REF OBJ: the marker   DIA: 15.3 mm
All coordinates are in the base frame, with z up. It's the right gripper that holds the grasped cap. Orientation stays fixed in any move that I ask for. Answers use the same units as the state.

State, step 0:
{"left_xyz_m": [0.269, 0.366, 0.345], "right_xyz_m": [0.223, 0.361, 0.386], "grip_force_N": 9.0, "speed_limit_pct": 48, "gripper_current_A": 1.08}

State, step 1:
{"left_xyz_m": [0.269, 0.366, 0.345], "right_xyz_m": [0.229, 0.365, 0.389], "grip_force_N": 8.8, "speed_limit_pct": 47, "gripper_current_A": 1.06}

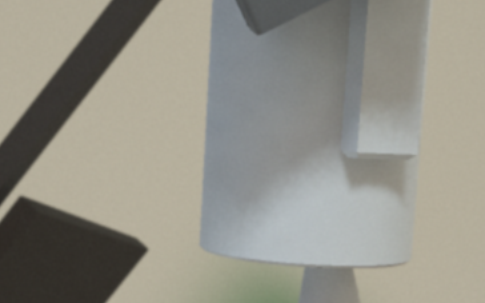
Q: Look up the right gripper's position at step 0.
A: [0.223, 0.361, 0.386]
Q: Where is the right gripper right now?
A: [0.229, 0.365, 0.389]
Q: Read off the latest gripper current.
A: 1.06 A
